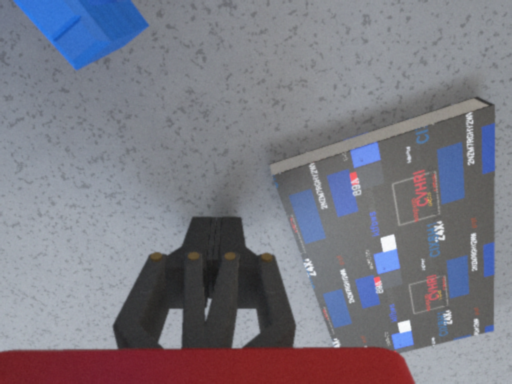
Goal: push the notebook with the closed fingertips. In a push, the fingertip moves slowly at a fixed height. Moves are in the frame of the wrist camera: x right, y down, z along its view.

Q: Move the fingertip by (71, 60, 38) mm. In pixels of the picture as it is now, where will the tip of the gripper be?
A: (338, 325)

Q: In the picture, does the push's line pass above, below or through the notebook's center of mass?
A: Below it

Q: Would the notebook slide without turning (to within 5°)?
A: No
